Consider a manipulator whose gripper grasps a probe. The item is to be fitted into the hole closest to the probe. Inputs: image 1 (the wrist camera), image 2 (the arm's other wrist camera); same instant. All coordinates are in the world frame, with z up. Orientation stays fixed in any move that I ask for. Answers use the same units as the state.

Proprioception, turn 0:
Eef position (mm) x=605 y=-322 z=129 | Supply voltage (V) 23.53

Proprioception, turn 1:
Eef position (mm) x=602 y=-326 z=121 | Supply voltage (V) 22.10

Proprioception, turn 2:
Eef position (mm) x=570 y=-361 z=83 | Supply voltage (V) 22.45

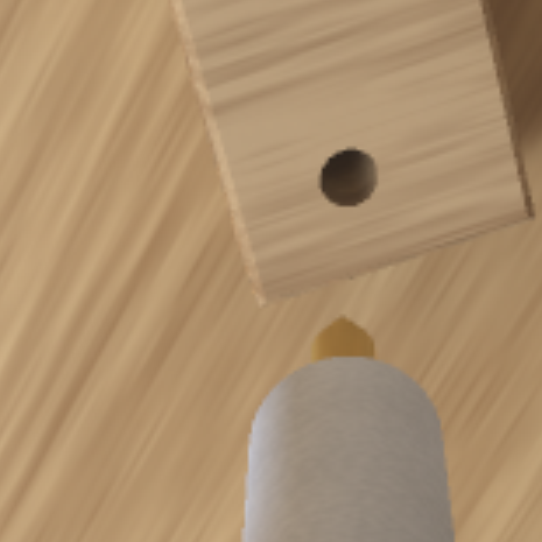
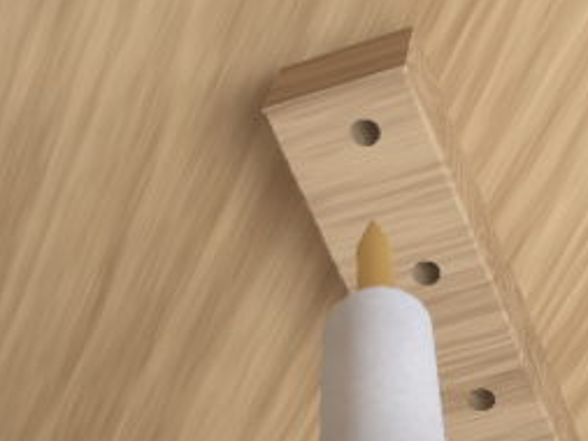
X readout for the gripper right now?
570 mm
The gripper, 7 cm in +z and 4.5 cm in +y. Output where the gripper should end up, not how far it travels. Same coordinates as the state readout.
x=570 y=-316 z=153
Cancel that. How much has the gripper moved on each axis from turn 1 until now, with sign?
x=-32 y=-35 z=-38
